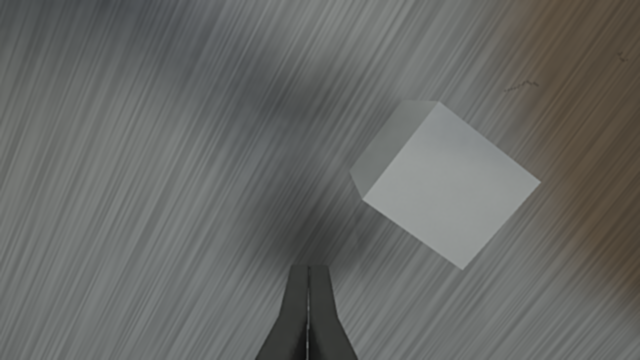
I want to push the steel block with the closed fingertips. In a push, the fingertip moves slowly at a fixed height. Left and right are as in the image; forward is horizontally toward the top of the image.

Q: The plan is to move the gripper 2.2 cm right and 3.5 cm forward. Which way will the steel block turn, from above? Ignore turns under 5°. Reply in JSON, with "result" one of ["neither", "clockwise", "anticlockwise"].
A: {"result": "clockwise"}

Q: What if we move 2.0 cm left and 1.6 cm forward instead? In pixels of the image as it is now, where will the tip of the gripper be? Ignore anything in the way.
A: [244, 244]
